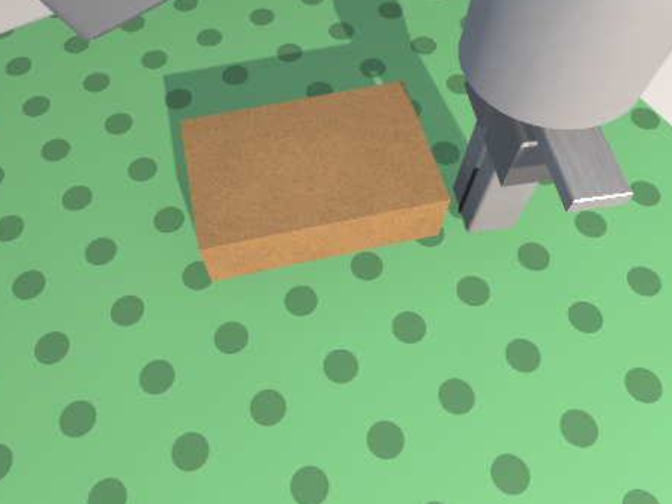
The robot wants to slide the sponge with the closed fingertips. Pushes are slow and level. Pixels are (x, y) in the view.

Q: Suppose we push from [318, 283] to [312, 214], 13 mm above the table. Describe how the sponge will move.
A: It slides along with almost no turn.
